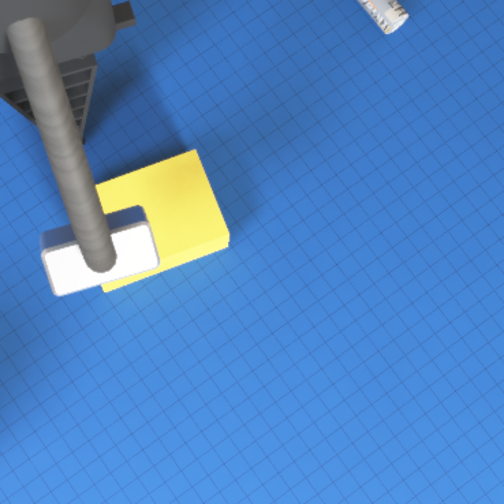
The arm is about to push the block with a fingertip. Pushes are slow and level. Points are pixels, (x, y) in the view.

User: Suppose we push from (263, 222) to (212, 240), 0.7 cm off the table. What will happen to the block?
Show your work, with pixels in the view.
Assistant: In the view, it goes mostly left.
The center of mass is at (149, 221). Projected to the push's height, it's at (150, 225).
The push's line passes below the center of mass.
Pushing left, below the center of mass, turns it clockwise.
Answer: It slides, and turns clockwise by about 10° (seen from above).
